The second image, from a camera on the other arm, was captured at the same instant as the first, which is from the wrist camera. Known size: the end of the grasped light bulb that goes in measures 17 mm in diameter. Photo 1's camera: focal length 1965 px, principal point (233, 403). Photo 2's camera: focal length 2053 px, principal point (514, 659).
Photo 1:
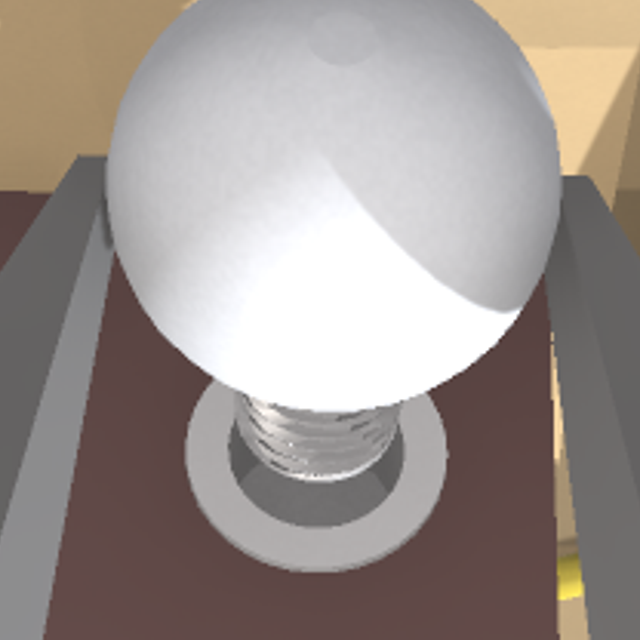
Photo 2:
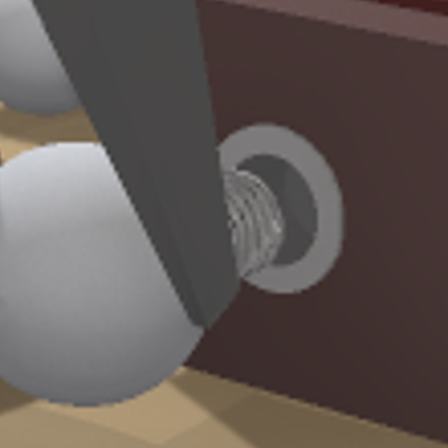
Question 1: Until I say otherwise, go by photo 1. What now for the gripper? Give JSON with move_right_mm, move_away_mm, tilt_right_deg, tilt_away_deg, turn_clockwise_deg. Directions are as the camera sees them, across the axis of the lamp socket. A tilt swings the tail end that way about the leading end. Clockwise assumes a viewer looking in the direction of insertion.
{"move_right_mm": 0.1, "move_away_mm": 0.0, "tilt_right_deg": 0, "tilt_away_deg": 0, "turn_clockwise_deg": 0}
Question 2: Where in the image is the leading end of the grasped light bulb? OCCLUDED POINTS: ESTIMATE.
(317, 412)
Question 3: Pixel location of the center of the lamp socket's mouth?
(316, 448)
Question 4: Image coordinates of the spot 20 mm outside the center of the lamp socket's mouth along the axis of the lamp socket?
(322, 350)
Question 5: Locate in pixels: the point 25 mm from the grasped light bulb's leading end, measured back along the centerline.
(326, 276)
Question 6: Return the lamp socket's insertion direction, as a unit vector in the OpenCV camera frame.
[0.01, 0.49, 0.87]
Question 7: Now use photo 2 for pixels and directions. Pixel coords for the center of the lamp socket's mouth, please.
(271, 210)
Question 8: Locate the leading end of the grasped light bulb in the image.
(243, 220)
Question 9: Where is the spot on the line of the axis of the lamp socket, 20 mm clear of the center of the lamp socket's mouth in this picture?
(195, 236)
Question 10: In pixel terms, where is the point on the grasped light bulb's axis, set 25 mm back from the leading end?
(144, 255)
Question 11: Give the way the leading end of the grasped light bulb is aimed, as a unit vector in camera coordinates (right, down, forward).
[0.50, -0.37, 0.78]
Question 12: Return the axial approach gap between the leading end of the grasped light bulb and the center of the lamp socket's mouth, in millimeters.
7.8 mm
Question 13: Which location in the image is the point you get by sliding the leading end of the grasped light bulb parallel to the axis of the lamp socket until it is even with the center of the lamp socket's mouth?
(271, 210)
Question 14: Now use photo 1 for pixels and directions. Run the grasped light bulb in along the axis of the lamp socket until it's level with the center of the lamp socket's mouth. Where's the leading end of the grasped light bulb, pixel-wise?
(315, 448)
